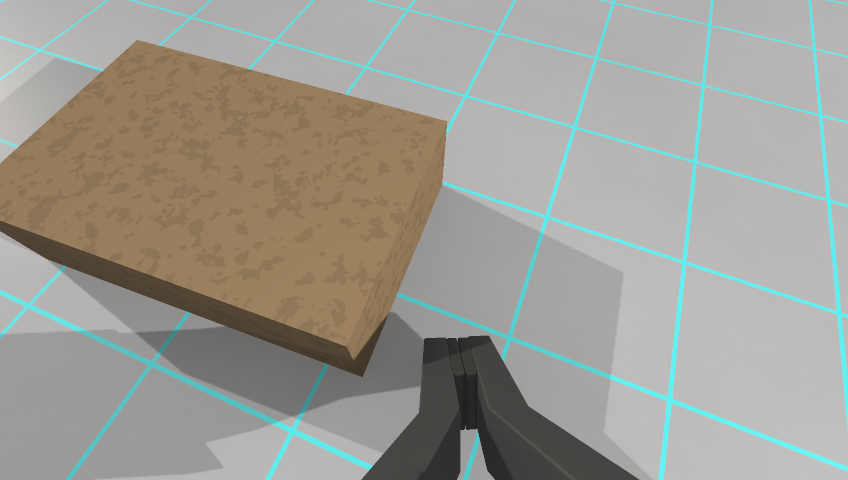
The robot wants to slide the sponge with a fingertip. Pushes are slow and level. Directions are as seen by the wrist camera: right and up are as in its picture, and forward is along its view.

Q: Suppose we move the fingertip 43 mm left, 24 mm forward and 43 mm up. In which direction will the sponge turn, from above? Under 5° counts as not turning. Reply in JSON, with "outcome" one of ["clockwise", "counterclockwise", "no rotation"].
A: {"outcome": "counterclockwise"}

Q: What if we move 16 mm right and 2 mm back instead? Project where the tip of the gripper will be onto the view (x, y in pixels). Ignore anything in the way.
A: [526, 365]
